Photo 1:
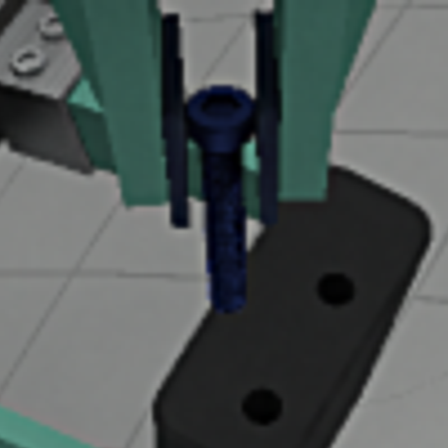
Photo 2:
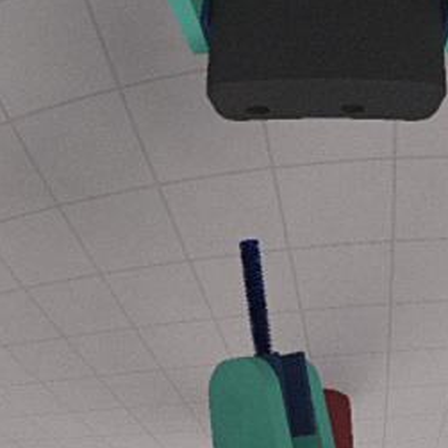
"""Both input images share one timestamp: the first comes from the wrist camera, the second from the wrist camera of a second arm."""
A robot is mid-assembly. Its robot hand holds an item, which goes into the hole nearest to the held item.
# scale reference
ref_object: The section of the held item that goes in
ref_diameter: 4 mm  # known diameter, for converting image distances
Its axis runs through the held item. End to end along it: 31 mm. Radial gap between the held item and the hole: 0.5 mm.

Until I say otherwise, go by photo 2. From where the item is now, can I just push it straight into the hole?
Not yet. Tilt the item's rear end 7.0 deg to the left and 9.9 deg away from the viewer, pivoting on its tip. Move the item 1.3 mm to the right and 5.9 mm away from the viewer. Then guide it straight in.
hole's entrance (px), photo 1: [262, 406]
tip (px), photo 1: [228, 299]
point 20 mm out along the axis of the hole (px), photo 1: [274, 351]
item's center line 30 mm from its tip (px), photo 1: [220, 112]
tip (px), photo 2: [248, 242]
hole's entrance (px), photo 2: [257, 110]
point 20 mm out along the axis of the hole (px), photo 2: [255, 201]
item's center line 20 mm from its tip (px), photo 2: [262, 346]
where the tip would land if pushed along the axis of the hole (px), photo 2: [251, 99]
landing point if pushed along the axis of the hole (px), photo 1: [218, 388]
